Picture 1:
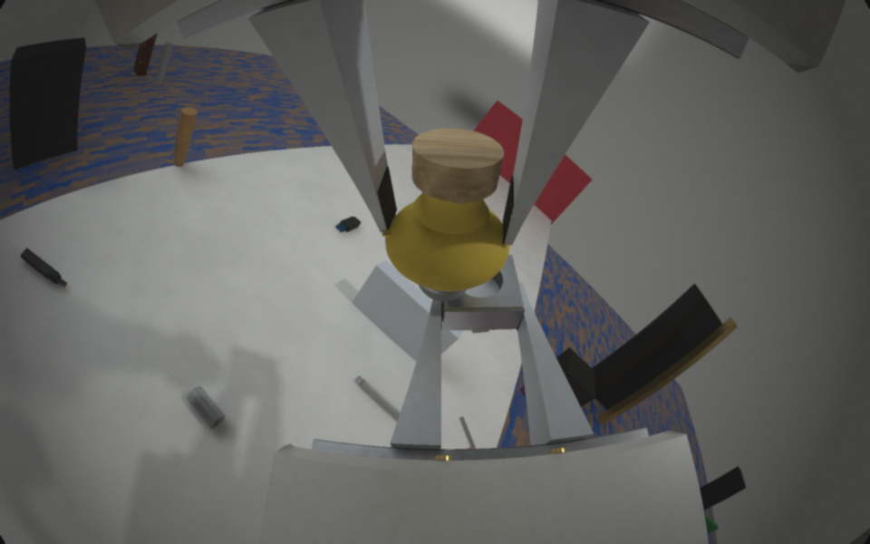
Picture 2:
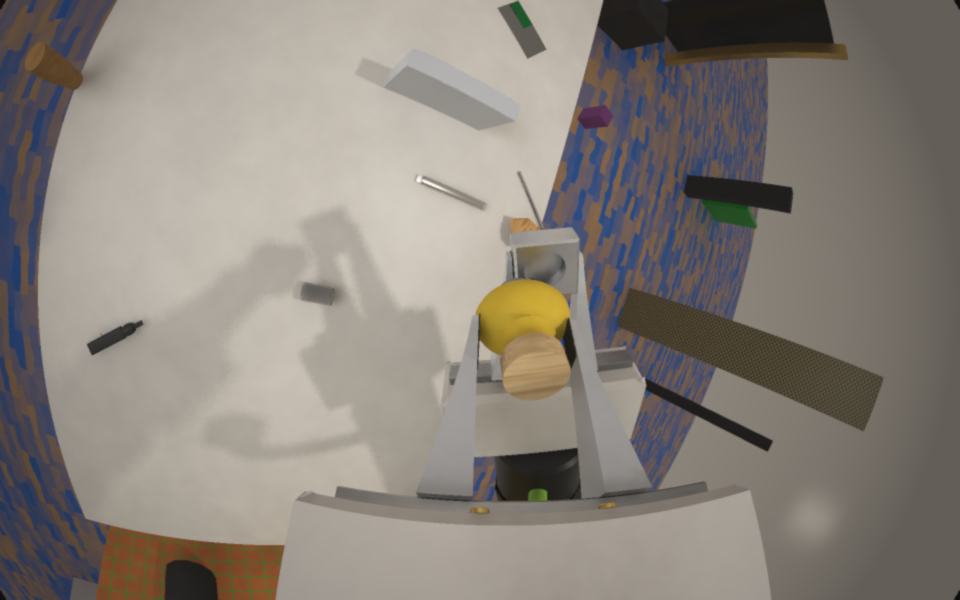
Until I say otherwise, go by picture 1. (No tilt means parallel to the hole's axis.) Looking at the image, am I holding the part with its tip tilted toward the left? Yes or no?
Yes

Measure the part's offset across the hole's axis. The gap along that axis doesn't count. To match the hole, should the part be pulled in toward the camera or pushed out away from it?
Pushed out

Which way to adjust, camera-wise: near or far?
Far.

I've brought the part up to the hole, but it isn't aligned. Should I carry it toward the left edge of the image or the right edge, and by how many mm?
The right edge, 14.2 mm
